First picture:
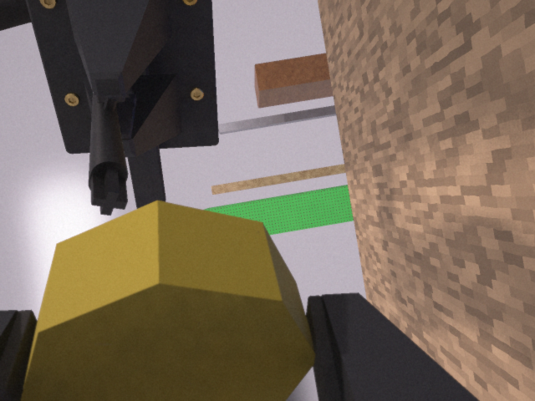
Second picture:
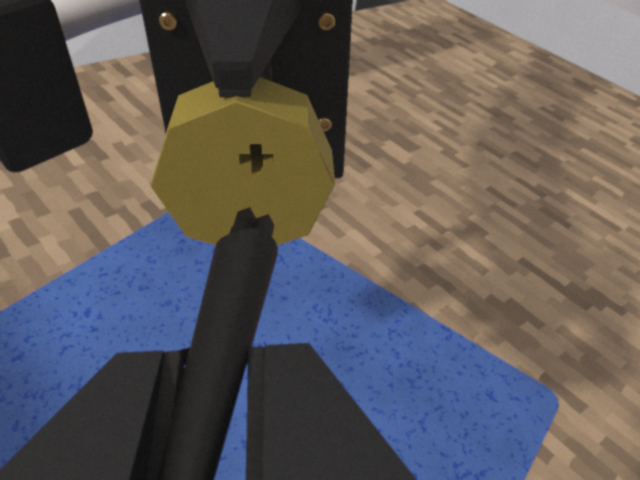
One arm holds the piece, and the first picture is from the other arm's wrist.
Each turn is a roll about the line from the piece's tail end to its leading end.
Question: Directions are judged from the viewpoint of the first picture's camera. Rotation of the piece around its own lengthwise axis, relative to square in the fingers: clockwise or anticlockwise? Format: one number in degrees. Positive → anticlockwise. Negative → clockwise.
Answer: -23
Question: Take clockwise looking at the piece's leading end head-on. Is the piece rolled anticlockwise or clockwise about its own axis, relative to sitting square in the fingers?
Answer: Clockwise
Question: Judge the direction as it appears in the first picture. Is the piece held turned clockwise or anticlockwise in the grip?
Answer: Clockwise
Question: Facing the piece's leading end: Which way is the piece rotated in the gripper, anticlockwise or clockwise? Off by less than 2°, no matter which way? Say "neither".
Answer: Clockwise
